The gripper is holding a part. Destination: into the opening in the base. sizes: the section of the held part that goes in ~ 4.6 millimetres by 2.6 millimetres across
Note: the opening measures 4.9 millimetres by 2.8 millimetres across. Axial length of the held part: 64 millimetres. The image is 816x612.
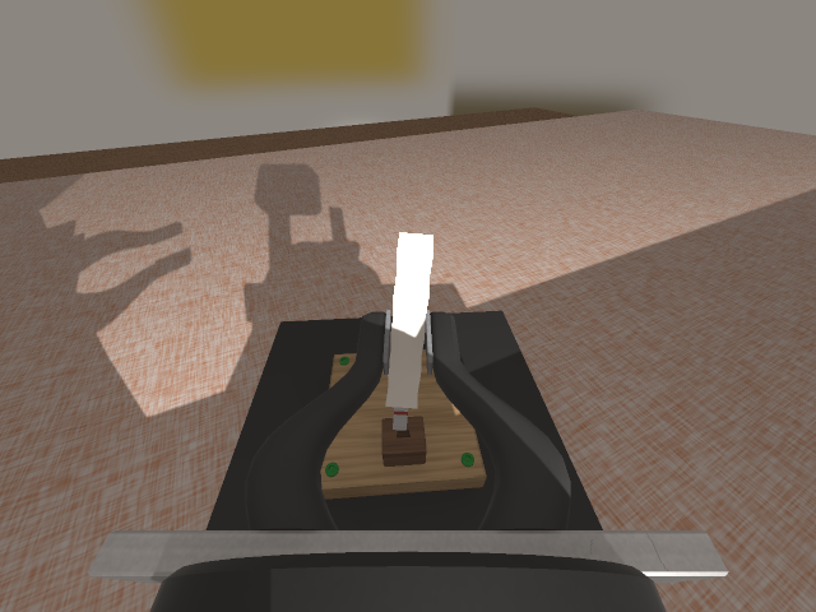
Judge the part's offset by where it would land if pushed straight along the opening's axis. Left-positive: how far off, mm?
1 mm
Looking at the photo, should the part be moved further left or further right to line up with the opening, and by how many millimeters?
Further right, 1 mm
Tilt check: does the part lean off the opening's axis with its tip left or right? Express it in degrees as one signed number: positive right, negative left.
-6
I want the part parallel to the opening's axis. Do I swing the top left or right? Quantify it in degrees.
6 deg left
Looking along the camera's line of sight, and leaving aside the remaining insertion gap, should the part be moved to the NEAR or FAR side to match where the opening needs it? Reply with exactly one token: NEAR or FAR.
NEAR
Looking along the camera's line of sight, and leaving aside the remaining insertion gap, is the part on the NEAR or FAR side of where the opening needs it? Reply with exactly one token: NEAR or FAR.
FAR
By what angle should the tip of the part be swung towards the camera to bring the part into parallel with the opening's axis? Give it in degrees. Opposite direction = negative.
-25
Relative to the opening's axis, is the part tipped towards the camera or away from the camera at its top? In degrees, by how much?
25 deg away
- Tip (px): (399,427)
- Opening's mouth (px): (403,433)
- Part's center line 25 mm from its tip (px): (405,359)
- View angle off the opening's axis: 28 deg
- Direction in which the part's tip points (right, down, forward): [-0.08, 0.96, 0.25]
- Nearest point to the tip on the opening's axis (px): (403,430)
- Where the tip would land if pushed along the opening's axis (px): (399,431)
